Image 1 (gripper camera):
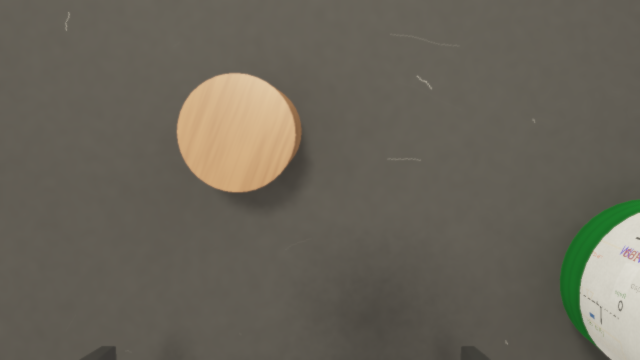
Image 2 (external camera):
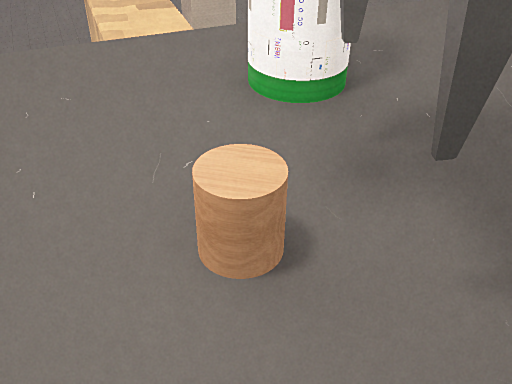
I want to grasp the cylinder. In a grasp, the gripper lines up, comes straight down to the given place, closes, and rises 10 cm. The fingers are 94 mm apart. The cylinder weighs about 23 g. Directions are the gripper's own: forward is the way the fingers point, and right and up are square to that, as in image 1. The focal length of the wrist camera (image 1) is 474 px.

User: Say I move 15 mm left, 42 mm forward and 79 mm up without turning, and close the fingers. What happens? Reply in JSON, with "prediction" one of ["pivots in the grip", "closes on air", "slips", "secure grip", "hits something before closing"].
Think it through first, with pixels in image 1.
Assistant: Open fingertips: [111, 76] and [387, 75]
Their height above the table: 18 mm
Way in: clear.
The fingers overlap it by 22 mm from their tips.
They meet a corner or a slope.
That's too steep for friction to hold.
Answer: {"prediction": "slips"}
